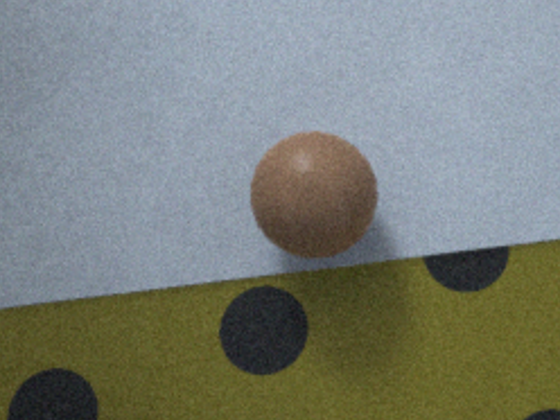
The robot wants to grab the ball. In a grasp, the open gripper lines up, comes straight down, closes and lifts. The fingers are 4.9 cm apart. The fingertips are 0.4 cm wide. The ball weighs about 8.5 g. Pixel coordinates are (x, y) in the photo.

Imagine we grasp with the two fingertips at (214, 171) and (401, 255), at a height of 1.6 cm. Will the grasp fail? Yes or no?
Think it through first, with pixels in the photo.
Way in: clear.
The fingers overlap it by 1.3 cm from their tips.
Width at the pads: 2.8 cm
Once gripped, the pads press on it about 15° from head-on.
Weight: about 8.5 g
Center of mass: (314, 195), 0.5 cm horizontally from the middle of where it's gripped
The pads can hold that.
Answer: No
